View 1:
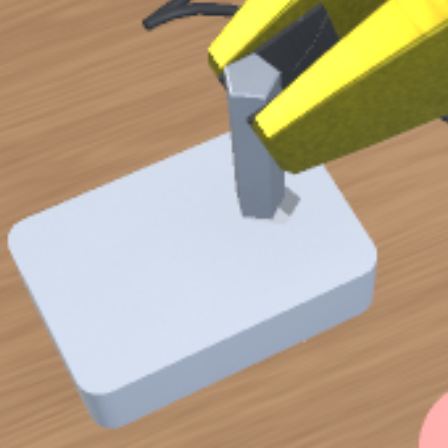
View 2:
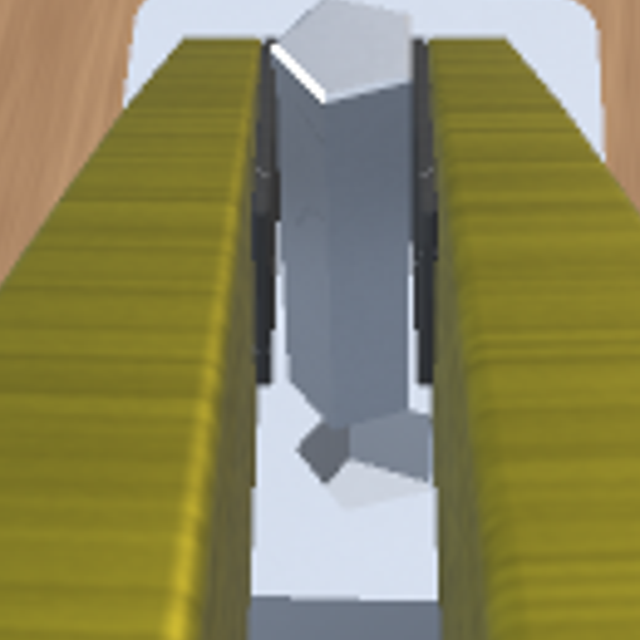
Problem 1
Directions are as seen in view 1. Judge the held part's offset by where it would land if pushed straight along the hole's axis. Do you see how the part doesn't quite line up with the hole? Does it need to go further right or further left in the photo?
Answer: It needs to go further right.
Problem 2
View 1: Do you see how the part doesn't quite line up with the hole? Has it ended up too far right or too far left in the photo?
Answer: It's ended up too far left.
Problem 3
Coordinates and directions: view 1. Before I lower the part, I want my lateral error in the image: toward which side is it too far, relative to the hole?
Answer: The left.
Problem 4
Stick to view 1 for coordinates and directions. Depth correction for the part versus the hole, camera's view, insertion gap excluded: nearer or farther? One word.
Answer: farther
